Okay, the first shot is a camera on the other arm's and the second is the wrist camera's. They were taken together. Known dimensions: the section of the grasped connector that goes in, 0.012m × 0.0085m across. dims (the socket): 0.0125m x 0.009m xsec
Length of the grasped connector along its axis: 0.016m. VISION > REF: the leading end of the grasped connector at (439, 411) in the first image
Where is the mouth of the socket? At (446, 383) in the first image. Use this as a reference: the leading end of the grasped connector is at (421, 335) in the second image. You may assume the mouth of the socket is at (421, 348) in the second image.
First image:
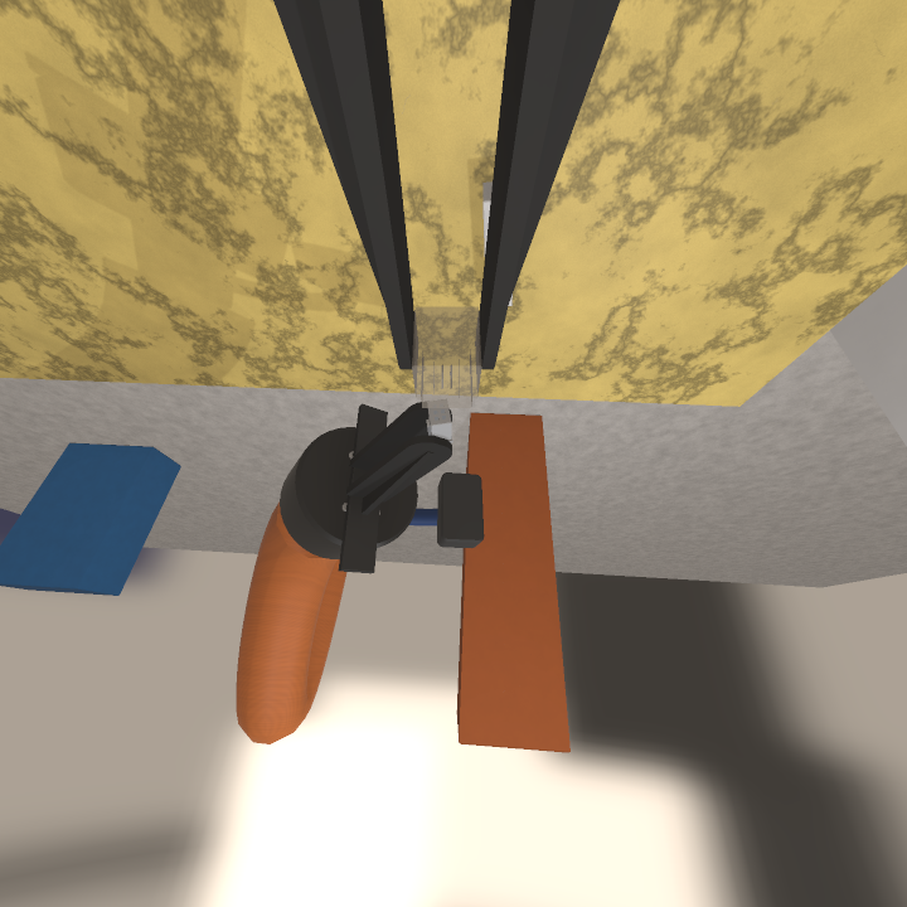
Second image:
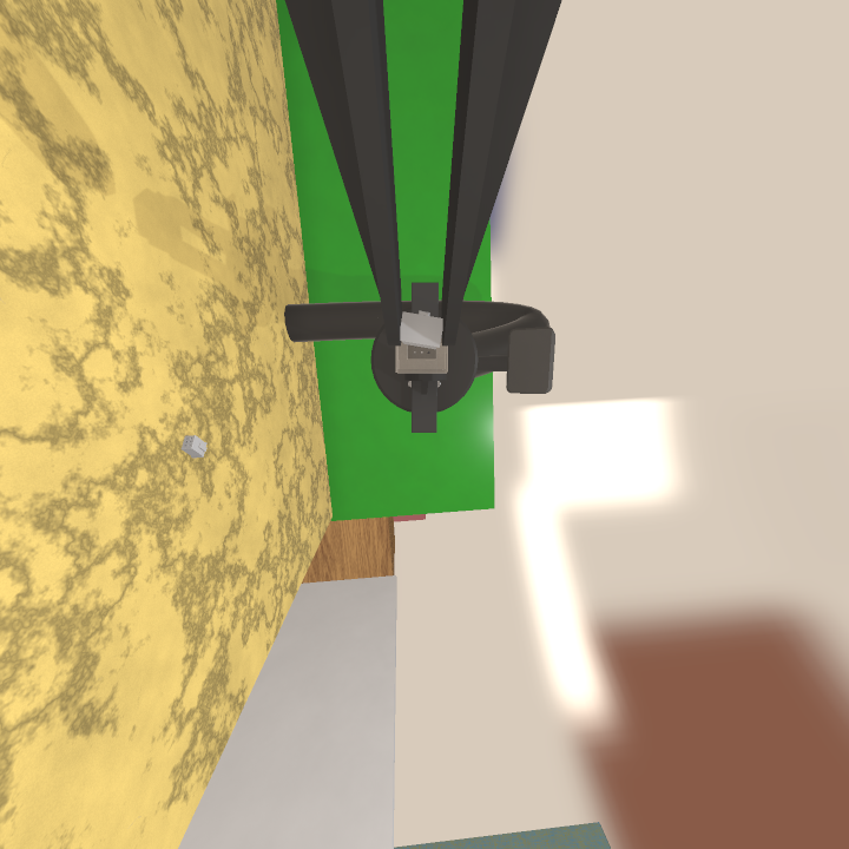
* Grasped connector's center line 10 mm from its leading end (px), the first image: (440, 424)
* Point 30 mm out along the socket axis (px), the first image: (446, 425)
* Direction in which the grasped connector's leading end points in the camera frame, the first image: [-0.02, -0.42, -0.91]
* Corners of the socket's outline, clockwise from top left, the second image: (407, 337), (436, 337), (436, 359), (407, 359)
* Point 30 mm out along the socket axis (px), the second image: (421, 340)
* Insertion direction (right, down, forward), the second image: [0.01, -0.16, 0.99]
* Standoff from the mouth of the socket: 19 mm
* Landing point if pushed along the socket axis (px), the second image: (421, 340)
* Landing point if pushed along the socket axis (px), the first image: (438, 383)
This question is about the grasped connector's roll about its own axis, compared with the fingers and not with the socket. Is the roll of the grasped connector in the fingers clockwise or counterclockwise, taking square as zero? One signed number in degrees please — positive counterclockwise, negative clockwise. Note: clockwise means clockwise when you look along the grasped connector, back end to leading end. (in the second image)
-9.1
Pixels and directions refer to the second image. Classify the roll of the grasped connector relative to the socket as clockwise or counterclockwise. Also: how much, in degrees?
9.1 degrees clockwise
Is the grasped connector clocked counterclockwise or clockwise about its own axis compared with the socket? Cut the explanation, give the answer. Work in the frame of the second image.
Clockwise
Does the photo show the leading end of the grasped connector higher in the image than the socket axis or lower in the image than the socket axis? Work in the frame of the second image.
Higher
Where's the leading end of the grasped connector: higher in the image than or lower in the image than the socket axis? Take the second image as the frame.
Higher
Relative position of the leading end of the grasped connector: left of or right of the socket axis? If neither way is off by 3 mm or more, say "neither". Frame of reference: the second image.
neither
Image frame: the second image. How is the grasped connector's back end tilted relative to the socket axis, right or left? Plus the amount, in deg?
0.3 degrees left
